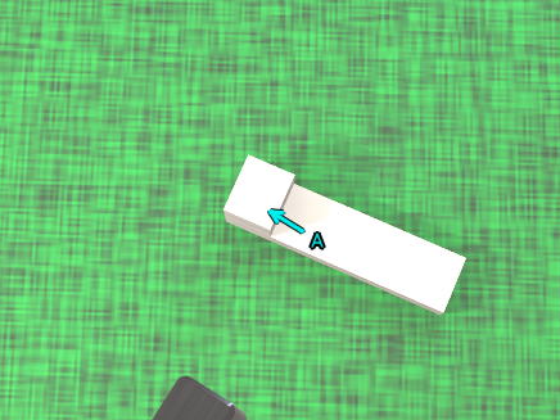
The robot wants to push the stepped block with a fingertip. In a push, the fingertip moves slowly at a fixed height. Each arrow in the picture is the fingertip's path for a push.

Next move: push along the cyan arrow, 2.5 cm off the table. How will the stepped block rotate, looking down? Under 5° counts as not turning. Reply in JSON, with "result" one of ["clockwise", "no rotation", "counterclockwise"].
{"result": "no rotation"}
